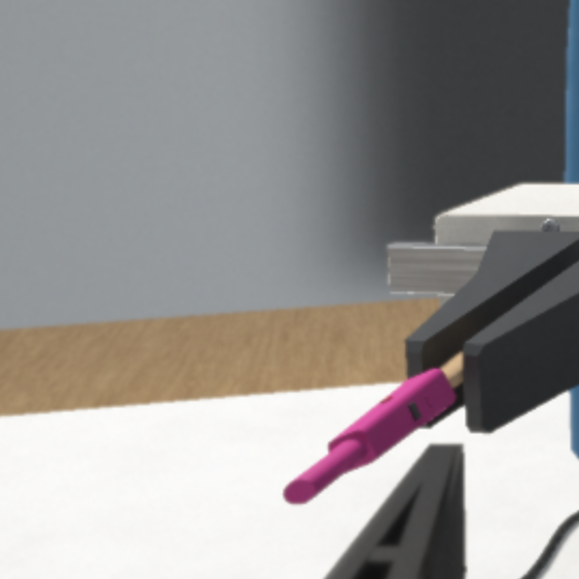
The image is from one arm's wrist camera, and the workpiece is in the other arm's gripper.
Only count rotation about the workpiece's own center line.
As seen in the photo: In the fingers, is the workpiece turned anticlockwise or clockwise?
anticlockwise
